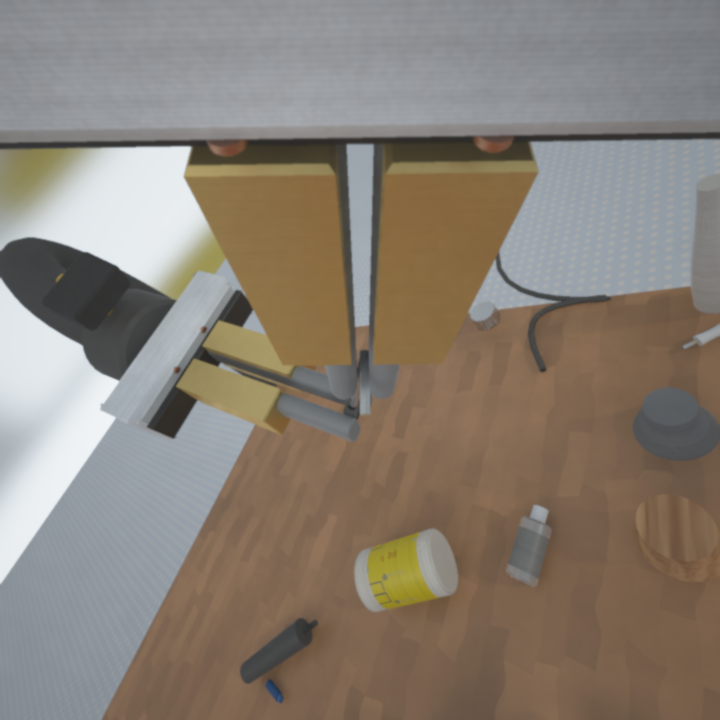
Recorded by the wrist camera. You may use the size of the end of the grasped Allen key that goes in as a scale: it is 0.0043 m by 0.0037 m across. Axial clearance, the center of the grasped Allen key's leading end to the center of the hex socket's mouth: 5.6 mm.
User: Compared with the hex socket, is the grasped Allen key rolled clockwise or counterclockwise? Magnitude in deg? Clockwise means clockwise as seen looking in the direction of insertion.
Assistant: Can't tell exactly from this view: somewhere between 11 deg counterclockwise and 45 deg counterclockwise. I'd look again from closer, or from another side.
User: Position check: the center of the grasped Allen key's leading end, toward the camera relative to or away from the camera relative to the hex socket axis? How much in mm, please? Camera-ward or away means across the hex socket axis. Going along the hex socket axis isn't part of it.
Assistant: toward, 0.5 mm
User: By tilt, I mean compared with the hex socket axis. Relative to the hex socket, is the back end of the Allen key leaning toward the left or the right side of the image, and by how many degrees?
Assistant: Toward the right side, 5 degrees
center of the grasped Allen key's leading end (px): (353, 404)
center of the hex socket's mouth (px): (351, 406)
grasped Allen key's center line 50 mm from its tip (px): (360, 373)
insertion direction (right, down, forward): [0.01, 0.40, 0.92]
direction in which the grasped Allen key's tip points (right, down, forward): [-0.08, 0.39, 0.92]
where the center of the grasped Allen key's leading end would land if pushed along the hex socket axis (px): (354, 406)
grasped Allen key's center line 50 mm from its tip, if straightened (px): (351, 373)
